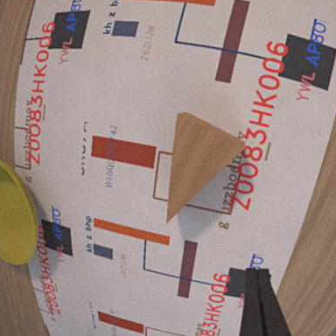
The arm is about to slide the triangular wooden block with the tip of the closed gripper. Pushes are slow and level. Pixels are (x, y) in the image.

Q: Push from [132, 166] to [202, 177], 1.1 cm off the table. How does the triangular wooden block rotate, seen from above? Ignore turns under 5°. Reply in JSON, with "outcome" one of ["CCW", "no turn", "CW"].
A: {"outcome": "CCW"}
